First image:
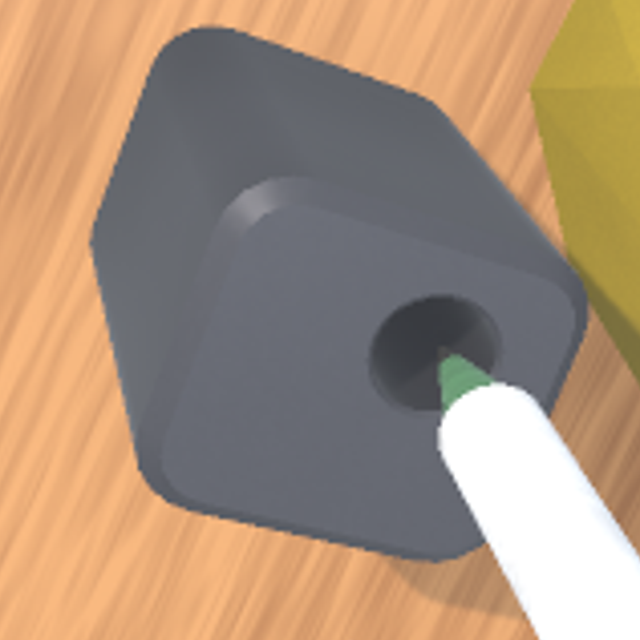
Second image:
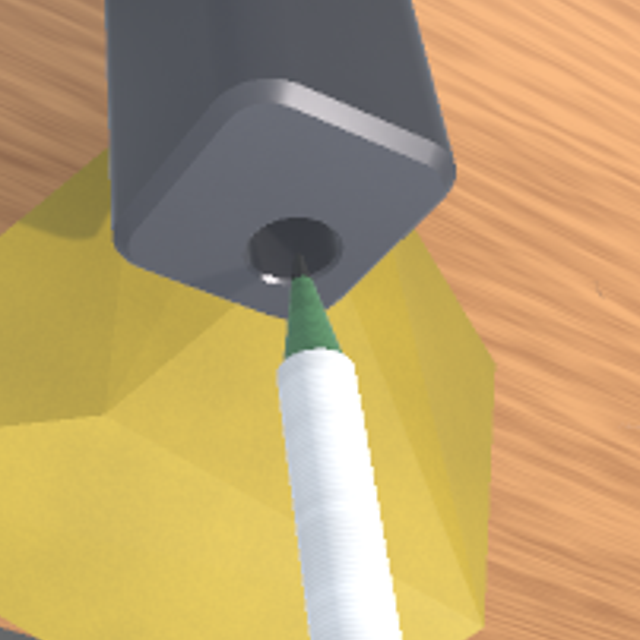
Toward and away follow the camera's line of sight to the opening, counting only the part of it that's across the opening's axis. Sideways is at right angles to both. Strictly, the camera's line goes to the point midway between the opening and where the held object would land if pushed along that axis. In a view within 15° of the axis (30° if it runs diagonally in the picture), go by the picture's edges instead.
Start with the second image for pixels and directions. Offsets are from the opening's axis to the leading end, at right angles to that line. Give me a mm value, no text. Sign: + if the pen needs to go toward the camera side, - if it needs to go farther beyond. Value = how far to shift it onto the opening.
1

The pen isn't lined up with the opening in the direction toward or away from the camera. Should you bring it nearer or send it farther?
Nearer

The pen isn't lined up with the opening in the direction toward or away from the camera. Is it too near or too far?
Too far
